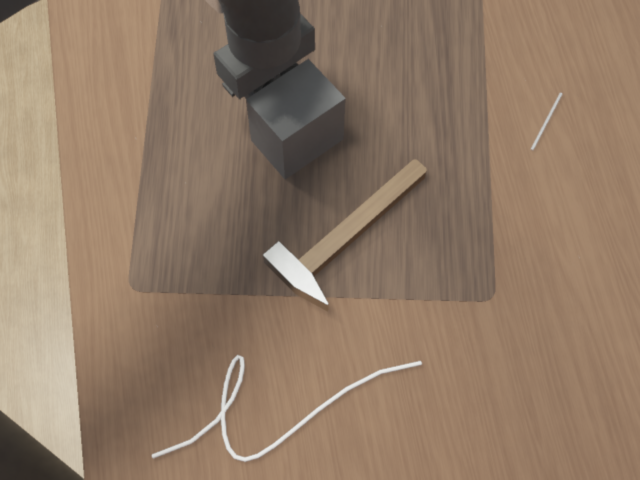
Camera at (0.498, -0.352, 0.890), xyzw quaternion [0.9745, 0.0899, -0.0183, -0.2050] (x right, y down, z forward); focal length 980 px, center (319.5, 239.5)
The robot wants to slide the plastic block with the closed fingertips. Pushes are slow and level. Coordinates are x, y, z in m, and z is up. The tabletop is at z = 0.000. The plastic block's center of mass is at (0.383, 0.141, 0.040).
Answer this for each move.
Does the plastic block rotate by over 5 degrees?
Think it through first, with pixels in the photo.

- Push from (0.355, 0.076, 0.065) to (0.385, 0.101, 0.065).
Center of mass: (296, 120)
Path: (253, 159) to (290, 141)
Looking along the push, its line passes 0.032 m right of the center of mass.
Pushing on the right turns it counterclockwise.
Answer: Yes
